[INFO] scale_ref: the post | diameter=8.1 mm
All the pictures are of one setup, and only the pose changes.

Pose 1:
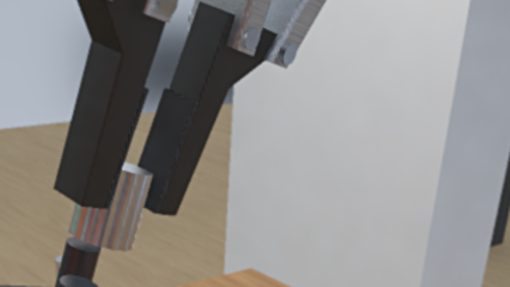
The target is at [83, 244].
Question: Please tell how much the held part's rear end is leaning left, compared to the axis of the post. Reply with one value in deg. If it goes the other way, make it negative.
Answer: 0

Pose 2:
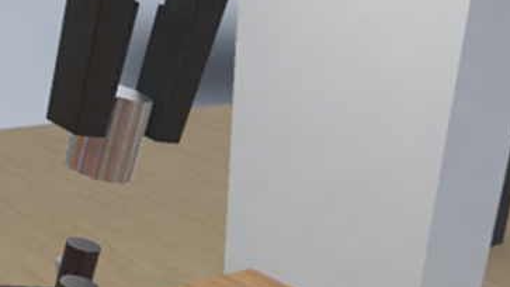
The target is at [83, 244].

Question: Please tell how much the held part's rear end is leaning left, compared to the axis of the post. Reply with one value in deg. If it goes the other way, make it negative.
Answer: 0

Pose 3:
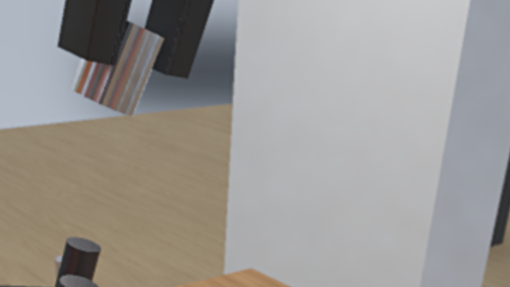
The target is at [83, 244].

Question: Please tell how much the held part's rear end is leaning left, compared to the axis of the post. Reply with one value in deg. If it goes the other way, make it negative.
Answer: -7

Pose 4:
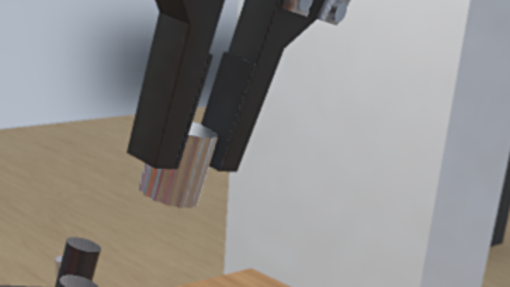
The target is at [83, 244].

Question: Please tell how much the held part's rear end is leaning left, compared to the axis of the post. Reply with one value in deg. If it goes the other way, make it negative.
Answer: 1

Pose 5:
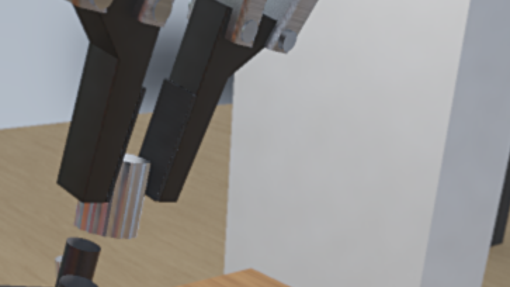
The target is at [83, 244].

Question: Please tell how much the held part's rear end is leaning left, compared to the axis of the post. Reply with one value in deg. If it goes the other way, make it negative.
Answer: 5

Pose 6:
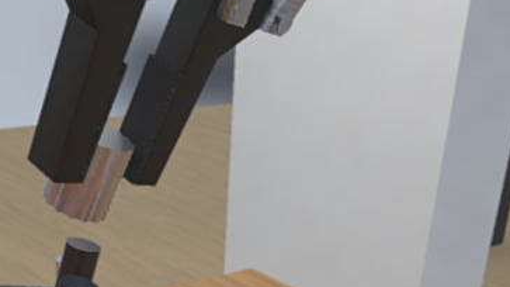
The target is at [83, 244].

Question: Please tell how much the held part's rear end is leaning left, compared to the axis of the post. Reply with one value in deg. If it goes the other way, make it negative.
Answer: -6

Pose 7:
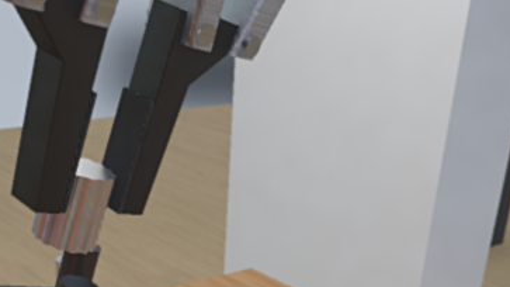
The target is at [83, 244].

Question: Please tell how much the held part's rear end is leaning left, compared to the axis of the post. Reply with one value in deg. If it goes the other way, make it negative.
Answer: -1

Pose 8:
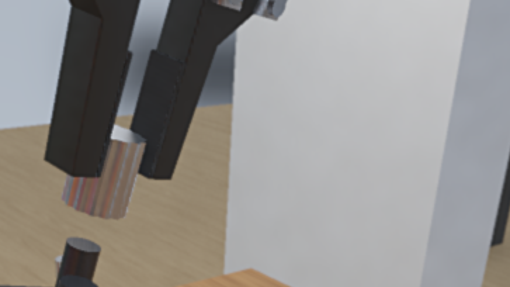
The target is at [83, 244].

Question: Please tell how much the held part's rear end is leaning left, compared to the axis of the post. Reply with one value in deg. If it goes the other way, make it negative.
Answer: 0
